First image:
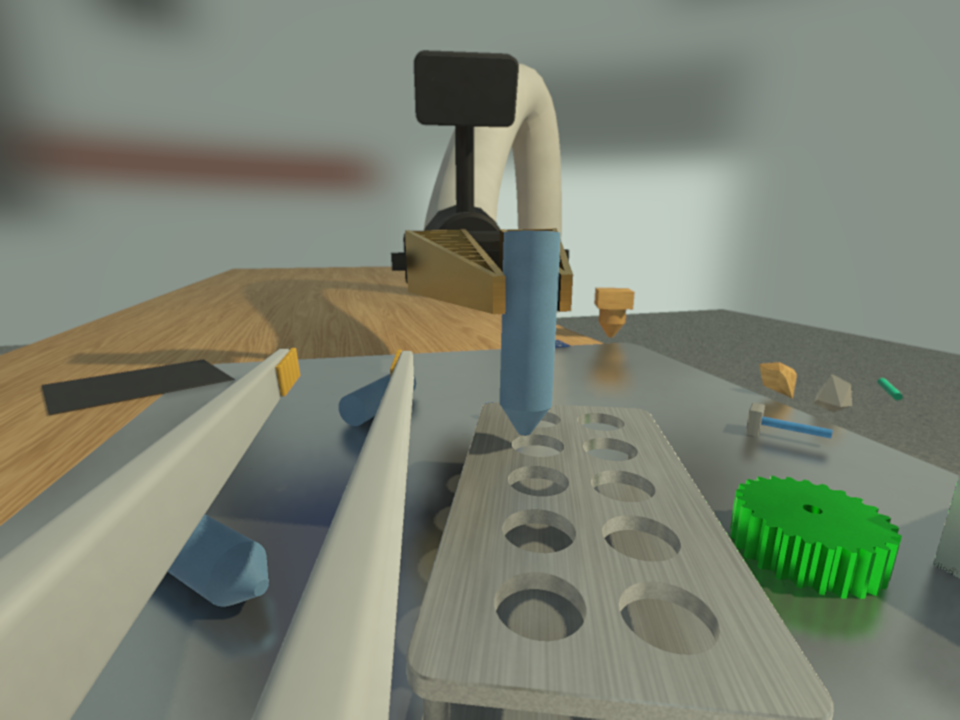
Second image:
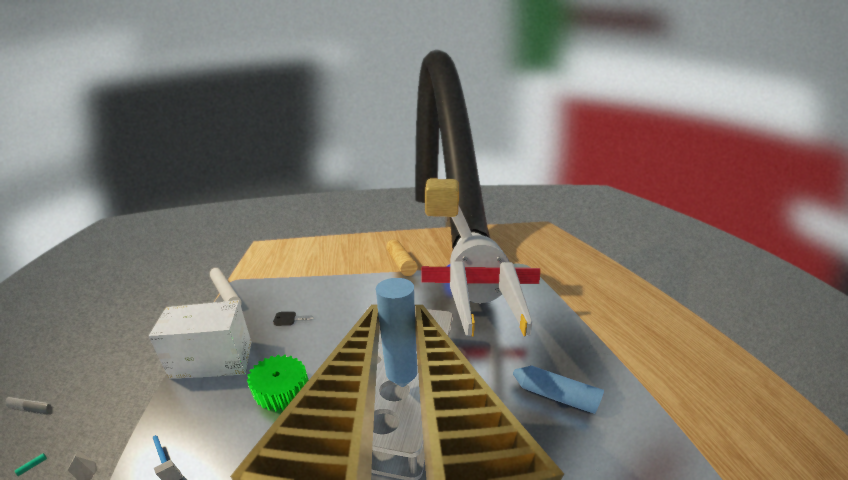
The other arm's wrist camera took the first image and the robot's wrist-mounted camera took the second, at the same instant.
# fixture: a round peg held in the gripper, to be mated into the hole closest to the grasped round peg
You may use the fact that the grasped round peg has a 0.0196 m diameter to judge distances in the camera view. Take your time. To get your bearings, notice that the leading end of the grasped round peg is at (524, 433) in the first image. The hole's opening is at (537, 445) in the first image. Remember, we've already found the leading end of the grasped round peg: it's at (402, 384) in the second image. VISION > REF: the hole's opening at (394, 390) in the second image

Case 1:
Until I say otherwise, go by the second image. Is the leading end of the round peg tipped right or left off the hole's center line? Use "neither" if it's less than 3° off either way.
neither

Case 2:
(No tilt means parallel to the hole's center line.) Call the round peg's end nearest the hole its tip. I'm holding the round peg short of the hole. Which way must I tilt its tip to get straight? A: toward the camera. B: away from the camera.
A

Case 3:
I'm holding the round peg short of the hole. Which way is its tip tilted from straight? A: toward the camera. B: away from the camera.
B

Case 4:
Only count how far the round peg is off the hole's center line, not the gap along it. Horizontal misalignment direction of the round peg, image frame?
right
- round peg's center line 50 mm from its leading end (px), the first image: (529, 300)
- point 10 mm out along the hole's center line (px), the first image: (538, 420)
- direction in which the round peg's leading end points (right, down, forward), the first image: [-0.02, 0.98, 0.20]
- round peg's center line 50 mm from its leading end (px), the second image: (397, 323)
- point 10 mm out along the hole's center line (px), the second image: (393, 379)
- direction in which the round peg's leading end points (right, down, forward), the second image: [0.01, 0.91, 0.42]
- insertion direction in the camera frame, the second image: [-0.01, 0.93, 0.36]
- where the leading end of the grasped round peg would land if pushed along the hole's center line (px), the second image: (403, 389)
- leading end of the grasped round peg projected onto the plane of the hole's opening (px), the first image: (523, 446)

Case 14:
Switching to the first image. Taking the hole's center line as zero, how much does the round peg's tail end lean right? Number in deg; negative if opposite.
+0.4

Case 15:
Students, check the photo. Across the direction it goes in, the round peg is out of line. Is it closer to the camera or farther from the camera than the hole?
Closer

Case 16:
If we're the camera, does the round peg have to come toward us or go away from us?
away from us
